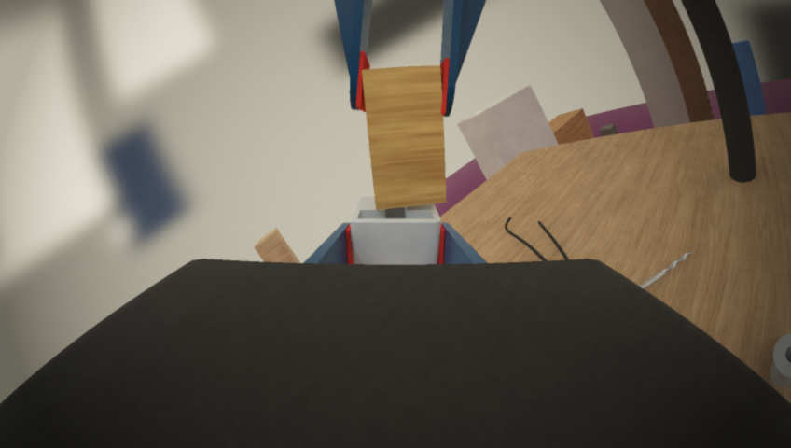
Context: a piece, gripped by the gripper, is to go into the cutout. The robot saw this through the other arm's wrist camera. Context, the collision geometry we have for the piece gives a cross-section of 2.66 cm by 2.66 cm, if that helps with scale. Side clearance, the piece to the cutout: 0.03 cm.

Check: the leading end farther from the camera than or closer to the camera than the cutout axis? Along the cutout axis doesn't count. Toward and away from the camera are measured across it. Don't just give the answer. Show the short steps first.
Leading end at [406, 195], cutout at [395, 206]
Gap along the axis ≈ 3.1 mm
Pushed straight in, it lands at [406, 202]
Its miss has a component of 5.0 px farther from the camera
Scale that way ≈ 0.73 px/mm
Offset = 5.0 / 0.73 = 6.8 mm
Answer: Farther

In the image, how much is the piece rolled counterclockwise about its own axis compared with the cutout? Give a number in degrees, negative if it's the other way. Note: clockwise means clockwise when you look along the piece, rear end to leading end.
6

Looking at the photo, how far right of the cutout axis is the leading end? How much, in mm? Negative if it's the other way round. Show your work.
Leading end at [406, 195], cutout at [395, 206]
Gap along the axis ≈ 3.1 mm
Pushed straight in, it lands at [406, 202]
Its miss has a component of 10.9 px right
Scale that way ≈ 2.46 px/mm
Offset = 10.9 / 2.46 = 4.4 mm
Answer: 4.4

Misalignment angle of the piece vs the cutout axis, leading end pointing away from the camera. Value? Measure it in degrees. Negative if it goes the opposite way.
3

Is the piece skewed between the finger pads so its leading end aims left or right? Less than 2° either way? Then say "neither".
Right

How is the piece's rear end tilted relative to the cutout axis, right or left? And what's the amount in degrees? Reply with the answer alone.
4° left

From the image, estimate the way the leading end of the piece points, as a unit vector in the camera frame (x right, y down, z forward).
[0.08, 0.91, 0.41]

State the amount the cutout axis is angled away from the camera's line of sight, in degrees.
72

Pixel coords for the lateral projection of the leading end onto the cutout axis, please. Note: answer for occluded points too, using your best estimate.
[395, 199]

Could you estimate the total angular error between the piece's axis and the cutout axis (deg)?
5
